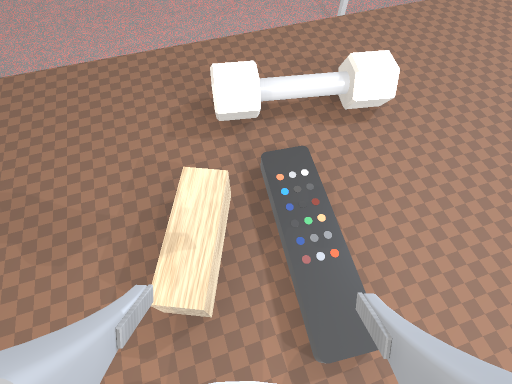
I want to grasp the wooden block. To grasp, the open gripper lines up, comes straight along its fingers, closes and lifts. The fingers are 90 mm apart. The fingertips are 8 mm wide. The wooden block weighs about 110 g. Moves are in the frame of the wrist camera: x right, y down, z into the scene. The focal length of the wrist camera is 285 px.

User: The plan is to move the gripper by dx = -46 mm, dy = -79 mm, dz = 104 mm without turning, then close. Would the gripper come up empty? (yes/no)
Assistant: yes

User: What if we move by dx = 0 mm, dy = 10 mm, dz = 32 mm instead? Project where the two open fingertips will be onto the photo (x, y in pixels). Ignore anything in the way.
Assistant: (174, 290) and (335, 296)

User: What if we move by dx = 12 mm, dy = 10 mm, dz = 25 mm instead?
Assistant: (192, 295) and (361, 301)

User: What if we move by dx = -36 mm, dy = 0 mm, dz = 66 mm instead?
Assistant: (136, 258) and (269, 263)

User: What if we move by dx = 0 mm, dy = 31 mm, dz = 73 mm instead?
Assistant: (191, 299) and (319, 304)
